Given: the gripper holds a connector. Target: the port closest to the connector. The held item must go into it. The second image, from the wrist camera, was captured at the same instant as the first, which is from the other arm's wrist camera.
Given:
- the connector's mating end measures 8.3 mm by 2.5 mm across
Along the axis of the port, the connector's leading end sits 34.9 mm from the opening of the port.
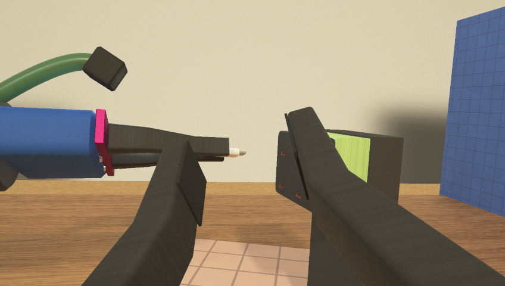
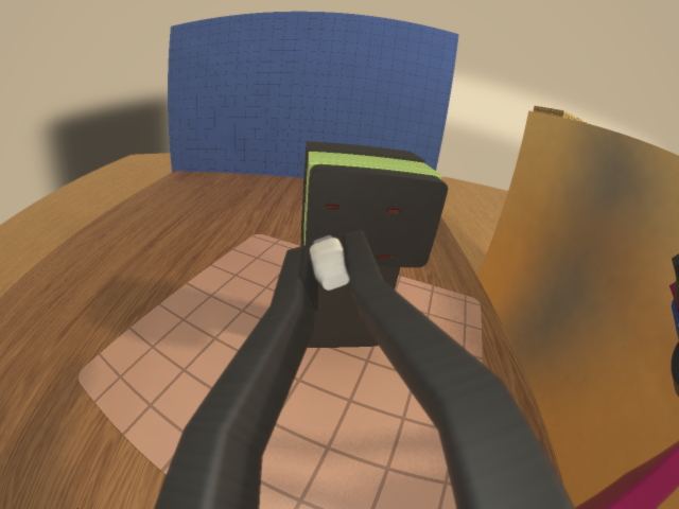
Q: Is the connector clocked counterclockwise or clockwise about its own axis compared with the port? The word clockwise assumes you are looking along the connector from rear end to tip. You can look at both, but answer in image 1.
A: Counterclockwise
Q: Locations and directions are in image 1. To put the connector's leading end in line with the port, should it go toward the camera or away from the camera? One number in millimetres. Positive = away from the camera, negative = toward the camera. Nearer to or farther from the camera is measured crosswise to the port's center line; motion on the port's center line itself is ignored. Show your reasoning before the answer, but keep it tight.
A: Image 1: tip at (244, 153), port at (283, 153)
Image 2: tip at (322, 240), port at (332, 207)
Let g be the gap along the axis, d the offset away from image 1's camera, and s the offset downward in image 1
s ≈ -0.1 mm
In image 1 it looks 34.7 mm out along the axis: 0.9 g + 0.43 d = 34.7
In image 2 it looks -7.2 mm across the axis (right is positive): -0.99 d - 0.16 s = -7.2
Solving: g = 35.1 mm, d = 7.3 mm
So: -7.3
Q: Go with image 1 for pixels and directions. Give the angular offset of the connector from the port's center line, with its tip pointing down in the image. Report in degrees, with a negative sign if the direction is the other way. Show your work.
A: Tip at (244, 153)
10 mm back along its center line: (234, 152)
If it were straight, that would be at (233, 153)
The difference has a component of 0.6 px up in the image
At about 1.13 px/mm, that's 0.6 / 1.13 = 0.5 mm
Its rear end leans asin(0.5 / 10) = 3° that way, so its tip points down in the image
So: 3
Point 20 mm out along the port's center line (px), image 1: (262, 153)
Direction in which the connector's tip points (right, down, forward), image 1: [0.90, 0.07, 0.43]
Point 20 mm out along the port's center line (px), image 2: (336, 223)
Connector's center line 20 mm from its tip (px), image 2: (330, 264)
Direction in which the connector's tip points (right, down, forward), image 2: [-0.18, -0.47, 0.86]
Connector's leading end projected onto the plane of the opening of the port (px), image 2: (318, 208)
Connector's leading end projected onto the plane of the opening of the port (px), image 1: (279, 153)
